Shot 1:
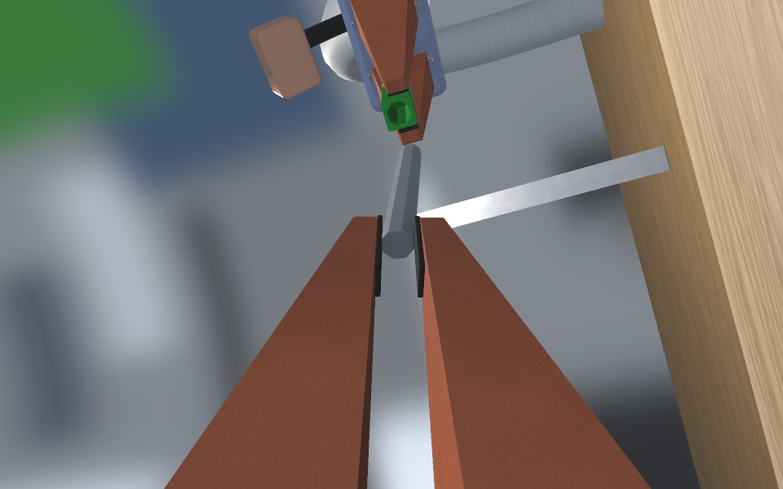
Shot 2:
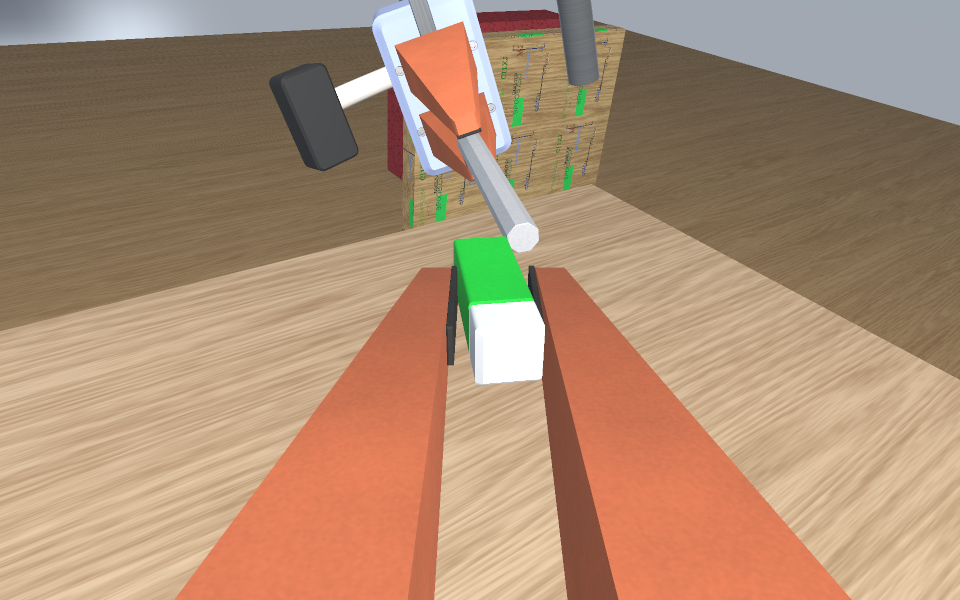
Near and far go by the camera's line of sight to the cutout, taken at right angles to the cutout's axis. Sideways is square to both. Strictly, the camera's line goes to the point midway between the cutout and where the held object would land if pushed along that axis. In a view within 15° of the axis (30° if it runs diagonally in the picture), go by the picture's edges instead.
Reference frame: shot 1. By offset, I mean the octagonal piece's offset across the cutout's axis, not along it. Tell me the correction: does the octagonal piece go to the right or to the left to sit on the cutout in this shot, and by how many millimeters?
To the left, 3.8 millimeters
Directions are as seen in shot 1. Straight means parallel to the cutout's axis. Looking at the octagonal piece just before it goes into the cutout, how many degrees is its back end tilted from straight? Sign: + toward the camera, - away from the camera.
+3°
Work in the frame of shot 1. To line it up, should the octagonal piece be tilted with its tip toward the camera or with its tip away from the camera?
Tilt it 3° with its tip toward the camera.
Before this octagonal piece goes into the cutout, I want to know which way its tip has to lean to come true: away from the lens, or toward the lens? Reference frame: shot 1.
Toward the lens
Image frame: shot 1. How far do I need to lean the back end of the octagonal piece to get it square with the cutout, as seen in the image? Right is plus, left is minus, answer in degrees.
4°
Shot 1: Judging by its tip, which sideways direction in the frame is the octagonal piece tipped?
Right
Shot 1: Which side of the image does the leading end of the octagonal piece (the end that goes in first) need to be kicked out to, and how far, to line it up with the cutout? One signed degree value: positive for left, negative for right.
4°
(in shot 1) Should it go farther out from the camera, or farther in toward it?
Farther in toward the camera, 13.9 mm.
